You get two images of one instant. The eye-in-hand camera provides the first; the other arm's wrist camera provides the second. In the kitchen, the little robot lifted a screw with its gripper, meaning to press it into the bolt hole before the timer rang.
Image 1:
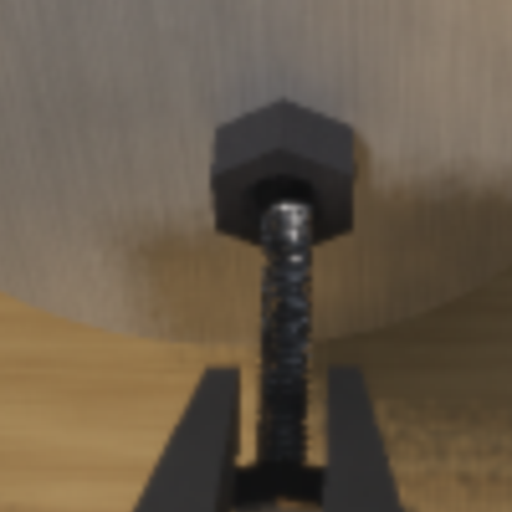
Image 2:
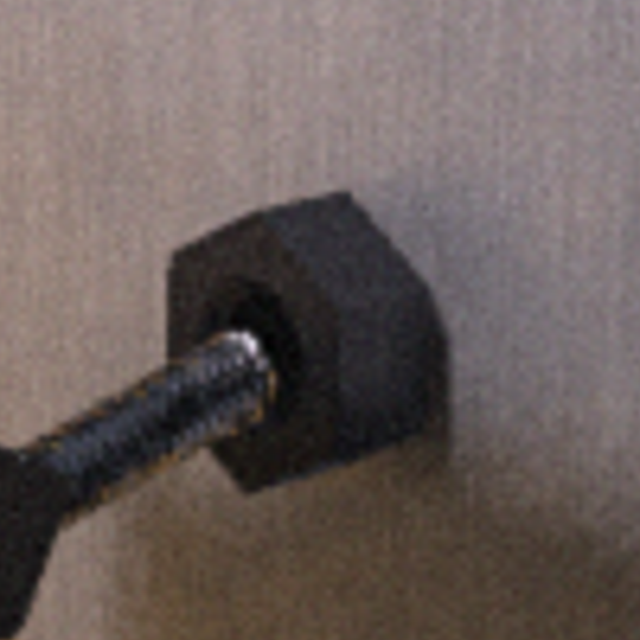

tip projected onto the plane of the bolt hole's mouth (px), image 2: (256, 367)
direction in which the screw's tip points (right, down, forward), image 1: [-0.01, -0.80, 0.60]
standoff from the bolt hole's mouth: 1 mm
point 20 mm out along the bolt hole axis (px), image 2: (6, 417)
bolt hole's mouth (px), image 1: (283, 204)
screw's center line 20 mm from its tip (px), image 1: (283, 378)
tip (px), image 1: (288, 213)
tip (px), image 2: (247, 370)

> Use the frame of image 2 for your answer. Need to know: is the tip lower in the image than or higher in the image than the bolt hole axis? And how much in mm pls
1 mm lower

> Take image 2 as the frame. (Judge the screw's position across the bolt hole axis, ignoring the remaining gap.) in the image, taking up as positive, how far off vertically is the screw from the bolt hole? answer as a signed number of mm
-1 mm
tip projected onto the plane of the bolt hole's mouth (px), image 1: (289, 208)
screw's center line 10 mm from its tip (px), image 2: (131, 437)
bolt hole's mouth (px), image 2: (250, 354)

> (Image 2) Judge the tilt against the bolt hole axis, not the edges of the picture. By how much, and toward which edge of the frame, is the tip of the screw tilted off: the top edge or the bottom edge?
13° toward the top edge

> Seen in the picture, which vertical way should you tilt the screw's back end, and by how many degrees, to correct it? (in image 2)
Up, 13°

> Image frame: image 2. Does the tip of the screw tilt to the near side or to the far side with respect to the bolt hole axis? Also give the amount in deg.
6 deg to the near side

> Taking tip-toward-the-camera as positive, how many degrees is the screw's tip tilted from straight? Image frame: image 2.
6 degrees
